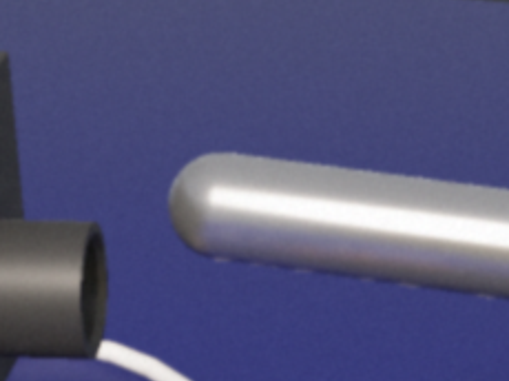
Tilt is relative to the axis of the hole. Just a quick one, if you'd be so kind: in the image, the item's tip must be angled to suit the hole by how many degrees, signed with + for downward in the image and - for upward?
+6.5°

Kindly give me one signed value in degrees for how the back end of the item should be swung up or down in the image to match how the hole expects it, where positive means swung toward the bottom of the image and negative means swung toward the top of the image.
-6.5°

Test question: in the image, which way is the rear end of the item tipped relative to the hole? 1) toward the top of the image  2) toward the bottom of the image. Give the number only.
2

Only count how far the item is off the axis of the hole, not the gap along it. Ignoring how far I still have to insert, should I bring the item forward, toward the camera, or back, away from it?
I should bring it back.

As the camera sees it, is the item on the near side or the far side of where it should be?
the near side

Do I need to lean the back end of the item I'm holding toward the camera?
No.

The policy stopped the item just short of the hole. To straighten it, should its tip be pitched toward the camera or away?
Its tip should be pitched toward the camera.

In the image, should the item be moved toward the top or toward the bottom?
Bottom
